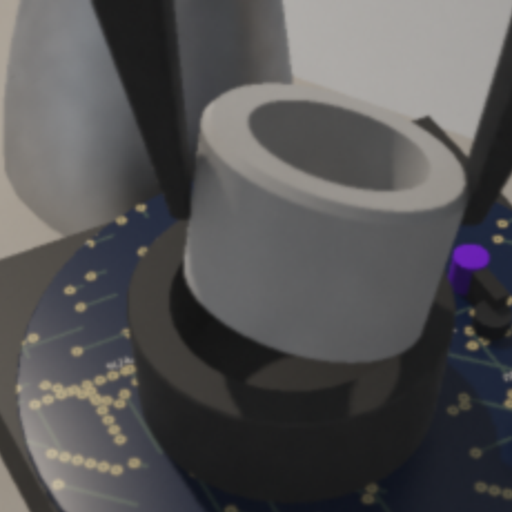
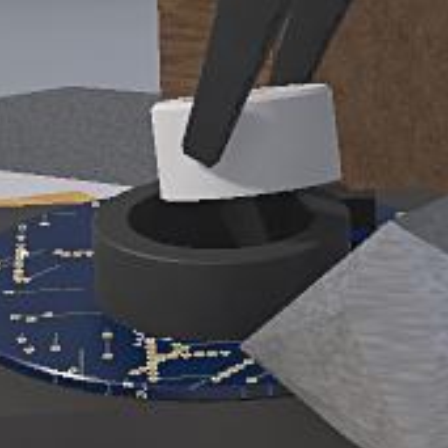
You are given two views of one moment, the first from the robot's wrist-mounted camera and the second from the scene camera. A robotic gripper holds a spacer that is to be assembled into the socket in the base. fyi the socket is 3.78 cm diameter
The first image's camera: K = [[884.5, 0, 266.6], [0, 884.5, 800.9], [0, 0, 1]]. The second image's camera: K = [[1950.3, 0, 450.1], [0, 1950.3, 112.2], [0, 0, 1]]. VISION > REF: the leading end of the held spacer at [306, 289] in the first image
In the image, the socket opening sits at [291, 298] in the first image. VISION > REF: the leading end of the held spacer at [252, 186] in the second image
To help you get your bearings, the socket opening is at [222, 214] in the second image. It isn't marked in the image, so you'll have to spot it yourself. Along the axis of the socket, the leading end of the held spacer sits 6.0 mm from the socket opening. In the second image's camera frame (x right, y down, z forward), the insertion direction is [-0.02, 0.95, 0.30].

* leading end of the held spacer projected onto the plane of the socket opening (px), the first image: [304, 325]
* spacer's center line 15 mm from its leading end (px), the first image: [333, 174]
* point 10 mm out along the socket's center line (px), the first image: [294, 236]
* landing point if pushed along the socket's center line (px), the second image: [252, 215]
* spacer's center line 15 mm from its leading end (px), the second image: [243, 111]
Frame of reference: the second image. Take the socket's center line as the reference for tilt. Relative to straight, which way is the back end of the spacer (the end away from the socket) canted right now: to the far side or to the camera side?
Far side
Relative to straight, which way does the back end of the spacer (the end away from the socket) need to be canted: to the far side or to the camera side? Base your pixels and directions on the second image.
Camera side
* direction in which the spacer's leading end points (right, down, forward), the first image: [-0.20, 0.54, 0.82]
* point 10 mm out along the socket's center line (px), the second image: [221, 167]
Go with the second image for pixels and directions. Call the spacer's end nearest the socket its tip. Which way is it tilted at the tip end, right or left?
right
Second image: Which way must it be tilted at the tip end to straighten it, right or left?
left
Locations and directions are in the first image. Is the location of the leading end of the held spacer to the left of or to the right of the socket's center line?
right
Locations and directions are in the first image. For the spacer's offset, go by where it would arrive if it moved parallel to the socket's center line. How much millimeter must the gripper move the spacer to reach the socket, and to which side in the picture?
2.2 mm to the left
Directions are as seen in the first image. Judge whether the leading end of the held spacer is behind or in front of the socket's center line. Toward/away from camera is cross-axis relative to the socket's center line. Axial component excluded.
in front
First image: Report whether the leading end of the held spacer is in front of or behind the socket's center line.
in front
